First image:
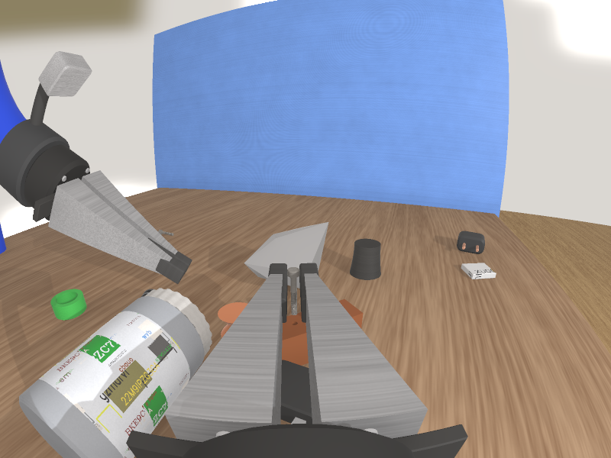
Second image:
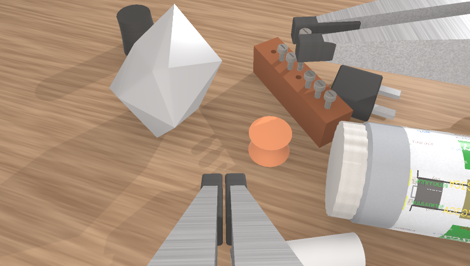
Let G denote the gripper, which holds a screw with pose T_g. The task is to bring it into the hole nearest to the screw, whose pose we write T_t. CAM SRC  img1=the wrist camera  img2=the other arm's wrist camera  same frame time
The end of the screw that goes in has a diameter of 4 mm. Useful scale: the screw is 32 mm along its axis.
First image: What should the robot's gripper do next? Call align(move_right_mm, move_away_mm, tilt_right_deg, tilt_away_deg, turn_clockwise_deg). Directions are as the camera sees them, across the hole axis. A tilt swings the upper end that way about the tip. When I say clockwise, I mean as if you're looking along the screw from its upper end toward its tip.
align(-0.1, 0.0, 0, 0, 0)
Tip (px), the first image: (294, 313)
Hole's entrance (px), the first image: (294, 323)
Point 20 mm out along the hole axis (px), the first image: (293, 297)
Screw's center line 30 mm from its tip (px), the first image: (293, 272)
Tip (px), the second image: (299, 69)
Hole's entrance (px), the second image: (298, 77)
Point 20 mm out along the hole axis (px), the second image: (302, 55)
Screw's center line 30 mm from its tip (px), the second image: (305, 34)
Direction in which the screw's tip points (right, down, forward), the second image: [0.03, 0.61, 0.79]
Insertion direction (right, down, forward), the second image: [0.02, 0.61, 0.79]
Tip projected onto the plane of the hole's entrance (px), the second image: (298, 77)
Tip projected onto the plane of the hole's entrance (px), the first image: (294, 323)
